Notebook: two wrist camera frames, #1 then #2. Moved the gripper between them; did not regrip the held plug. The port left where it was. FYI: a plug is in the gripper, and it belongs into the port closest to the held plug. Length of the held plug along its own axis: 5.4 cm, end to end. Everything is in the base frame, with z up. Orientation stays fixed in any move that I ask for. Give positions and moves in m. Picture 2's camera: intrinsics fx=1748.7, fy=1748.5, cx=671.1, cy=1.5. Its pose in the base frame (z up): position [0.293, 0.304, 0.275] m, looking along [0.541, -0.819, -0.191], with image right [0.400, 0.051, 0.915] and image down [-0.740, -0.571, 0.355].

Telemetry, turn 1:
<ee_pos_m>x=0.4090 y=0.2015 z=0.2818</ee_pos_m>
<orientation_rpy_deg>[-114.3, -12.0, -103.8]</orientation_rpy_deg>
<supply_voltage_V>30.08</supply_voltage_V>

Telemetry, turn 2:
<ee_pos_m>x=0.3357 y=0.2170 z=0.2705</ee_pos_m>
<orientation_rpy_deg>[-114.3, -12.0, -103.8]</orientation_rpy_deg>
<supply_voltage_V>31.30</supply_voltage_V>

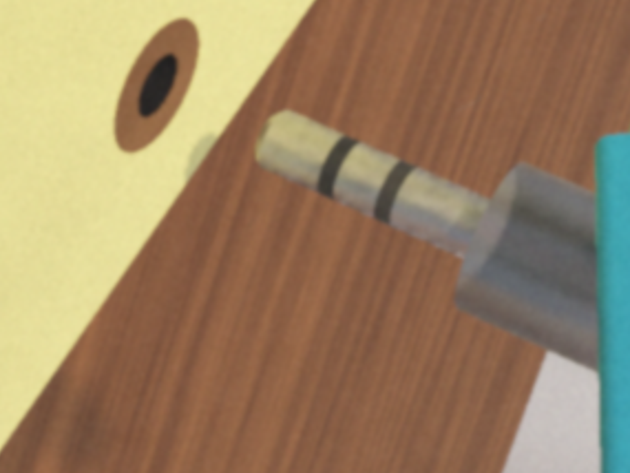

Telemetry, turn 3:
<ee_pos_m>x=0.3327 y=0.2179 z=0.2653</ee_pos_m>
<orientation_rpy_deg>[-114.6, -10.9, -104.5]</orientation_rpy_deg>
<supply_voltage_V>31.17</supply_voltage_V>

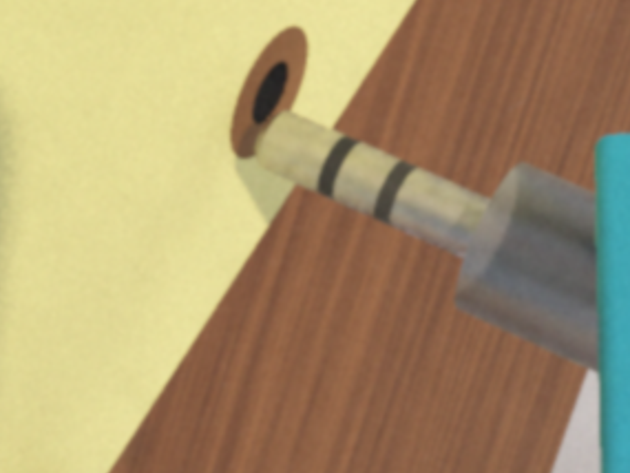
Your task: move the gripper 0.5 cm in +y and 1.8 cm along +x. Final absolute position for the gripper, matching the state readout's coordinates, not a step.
x=0.3507 y=0.2229 z=0.2653
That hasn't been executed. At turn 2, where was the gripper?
x=0.3357 y=0.2170 z=0.2705
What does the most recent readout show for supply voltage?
31.17 V
